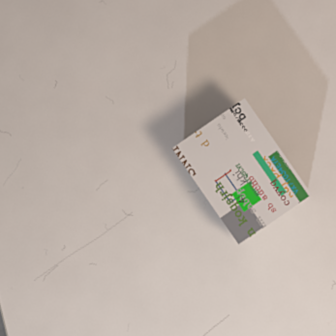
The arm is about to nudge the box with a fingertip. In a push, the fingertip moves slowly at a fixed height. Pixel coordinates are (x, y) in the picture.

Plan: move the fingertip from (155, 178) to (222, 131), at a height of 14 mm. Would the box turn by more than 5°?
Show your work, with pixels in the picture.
In the picture, it goes mostly right.
The center of mass is at (243, 174).
The push's line passes above the center of mass.
Pushing right, above the center of mass, turns it clockwise.
Answer: Yes
